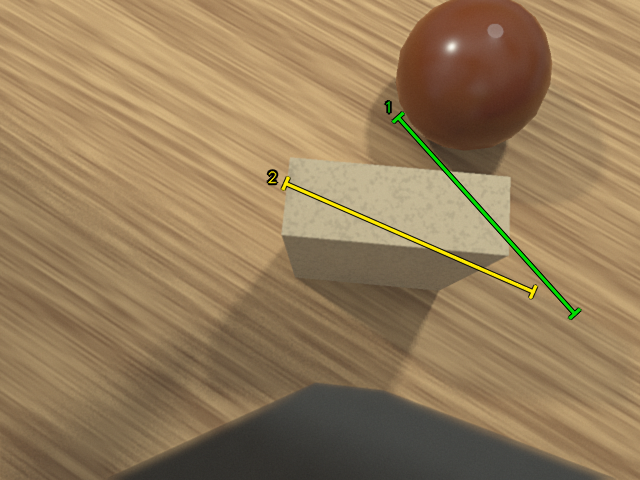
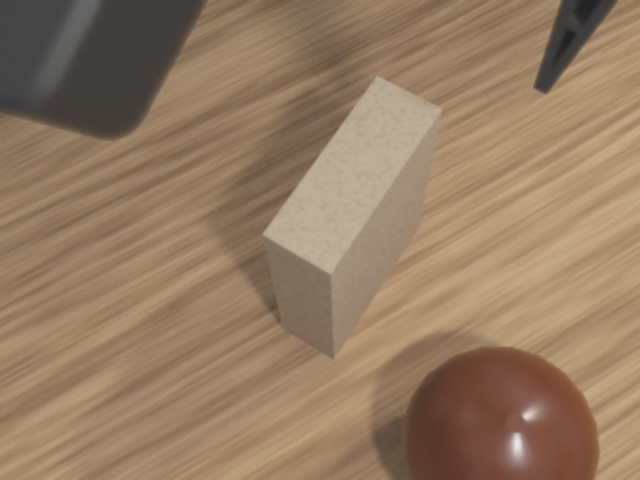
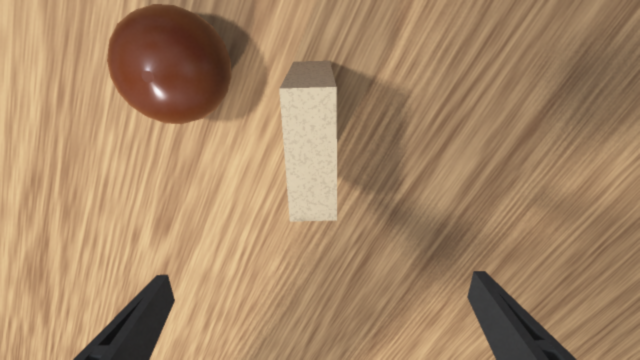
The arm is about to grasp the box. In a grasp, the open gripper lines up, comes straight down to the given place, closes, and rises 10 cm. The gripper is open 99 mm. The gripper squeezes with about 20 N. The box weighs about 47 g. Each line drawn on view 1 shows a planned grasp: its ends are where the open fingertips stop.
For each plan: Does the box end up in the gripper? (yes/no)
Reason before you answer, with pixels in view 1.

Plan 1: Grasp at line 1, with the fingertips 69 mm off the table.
Open fingertips: [398, 117] and [574, 313]
Way in: clear.
The fingers overlap it by 29 mm from their tips.
They meet a corner or a slope.
That's too steep for friction to hold.
Answer: no
